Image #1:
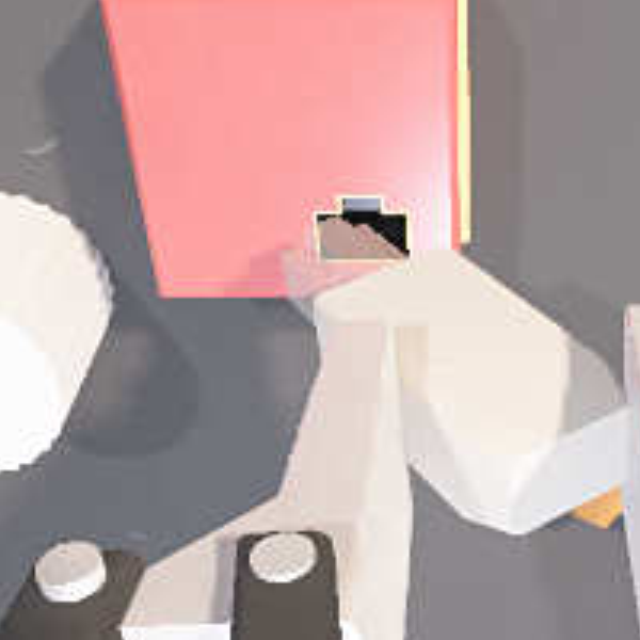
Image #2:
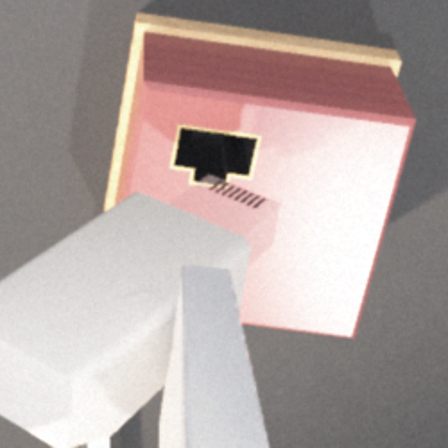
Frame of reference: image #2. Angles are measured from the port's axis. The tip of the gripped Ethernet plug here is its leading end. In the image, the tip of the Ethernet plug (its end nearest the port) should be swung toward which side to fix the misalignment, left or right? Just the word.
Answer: left

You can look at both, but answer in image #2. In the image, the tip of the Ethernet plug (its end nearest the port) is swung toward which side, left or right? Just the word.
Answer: right

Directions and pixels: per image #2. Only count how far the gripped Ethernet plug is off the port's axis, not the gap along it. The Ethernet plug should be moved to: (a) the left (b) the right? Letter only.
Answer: a

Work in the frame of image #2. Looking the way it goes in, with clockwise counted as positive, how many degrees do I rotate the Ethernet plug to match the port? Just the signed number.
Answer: +3.1

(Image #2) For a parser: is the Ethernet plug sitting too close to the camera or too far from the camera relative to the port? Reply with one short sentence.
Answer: It is too far from the camera.

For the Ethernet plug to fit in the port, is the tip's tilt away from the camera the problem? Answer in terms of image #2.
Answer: Yes

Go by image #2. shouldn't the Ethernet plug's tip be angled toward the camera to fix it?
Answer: yes

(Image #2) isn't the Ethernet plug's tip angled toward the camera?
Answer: no
